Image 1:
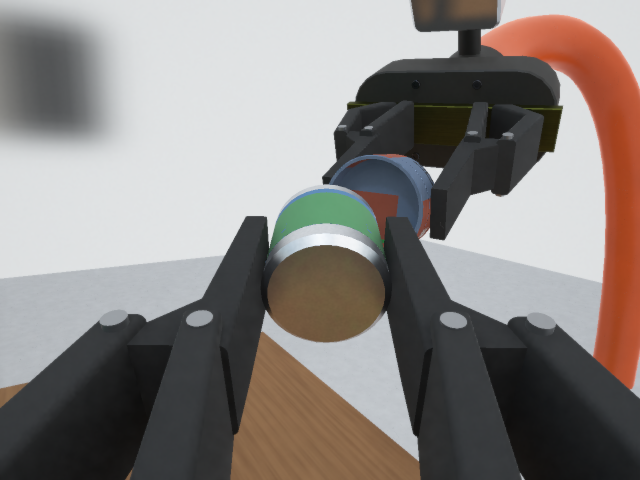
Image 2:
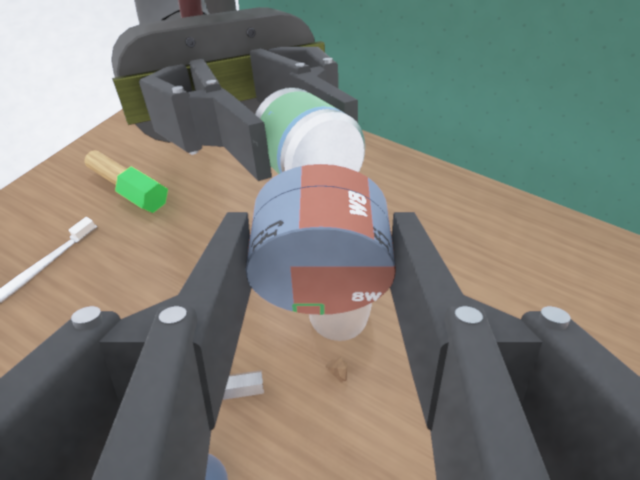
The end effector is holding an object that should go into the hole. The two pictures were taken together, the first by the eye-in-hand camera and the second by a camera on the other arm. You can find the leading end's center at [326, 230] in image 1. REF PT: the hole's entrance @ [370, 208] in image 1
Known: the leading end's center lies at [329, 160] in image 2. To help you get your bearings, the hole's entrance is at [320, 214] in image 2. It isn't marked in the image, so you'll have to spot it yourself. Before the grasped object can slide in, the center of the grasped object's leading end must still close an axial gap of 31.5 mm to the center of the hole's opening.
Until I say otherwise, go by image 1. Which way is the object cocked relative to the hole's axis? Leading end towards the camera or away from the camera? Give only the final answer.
Away

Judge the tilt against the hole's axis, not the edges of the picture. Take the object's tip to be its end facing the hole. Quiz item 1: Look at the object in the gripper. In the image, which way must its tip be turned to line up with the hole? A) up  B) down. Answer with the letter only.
B

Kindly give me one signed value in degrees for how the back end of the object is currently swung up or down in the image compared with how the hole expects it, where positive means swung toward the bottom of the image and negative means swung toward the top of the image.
+24°

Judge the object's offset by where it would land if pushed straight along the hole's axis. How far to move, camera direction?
4.5 mm toward the camera.

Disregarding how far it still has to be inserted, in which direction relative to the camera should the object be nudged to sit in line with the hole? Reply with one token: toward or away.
toward
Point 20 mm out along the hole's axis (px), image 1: [349, 215]
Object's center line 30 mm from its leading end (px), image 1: [326, 279]
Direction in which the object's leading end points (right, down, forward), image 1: [0.01, -0.47, 0.88]
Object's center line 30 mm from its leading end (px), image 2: [295, 133]
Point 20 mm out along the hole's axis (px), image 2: [320, 172]
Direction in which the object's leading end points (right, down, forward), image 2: [0.46, 0.52, -0.72]
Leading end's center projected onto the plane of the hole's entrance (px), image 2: [330, 223]
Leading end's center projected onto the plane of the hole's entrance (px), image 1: [362, 217]

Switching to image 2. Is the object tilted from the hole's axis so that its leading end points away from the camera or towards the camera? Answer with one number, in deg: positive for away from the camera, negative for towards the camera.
-15

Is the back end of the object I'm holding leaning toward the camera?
No.
